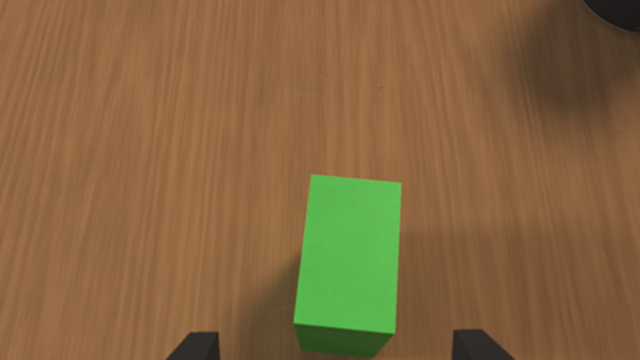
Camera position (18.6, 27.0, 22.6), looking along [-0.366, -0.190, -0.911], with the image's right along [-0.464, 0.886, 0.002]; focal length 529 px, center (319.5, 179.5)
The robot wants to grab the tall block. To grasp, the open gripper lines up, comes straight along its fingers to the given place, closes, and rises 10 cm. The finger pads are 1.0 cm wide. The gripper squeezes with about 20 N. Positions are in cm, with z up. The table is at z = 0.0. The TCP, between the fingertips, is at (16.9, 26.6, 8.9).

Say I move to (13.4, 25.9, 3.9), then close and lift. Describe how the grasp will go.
It's held firmly, and lifts cleanly.

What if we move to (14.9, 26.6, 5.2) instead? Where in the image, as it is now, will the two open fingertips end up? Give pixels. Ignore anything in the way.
(271, 304) and (449, 302)

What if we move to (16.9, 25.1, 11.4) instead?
(139, 297) and (413, 295)
